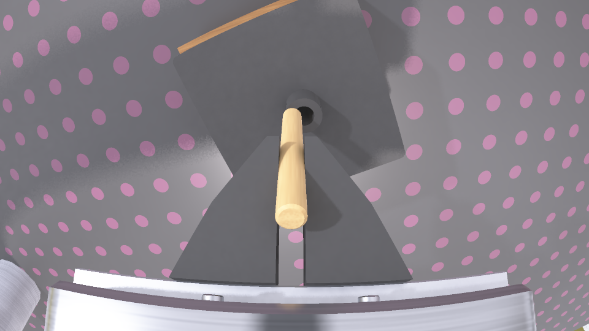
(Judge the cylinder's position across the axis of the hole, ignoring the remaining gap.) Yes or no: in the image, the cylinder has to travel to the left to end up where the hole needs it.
No
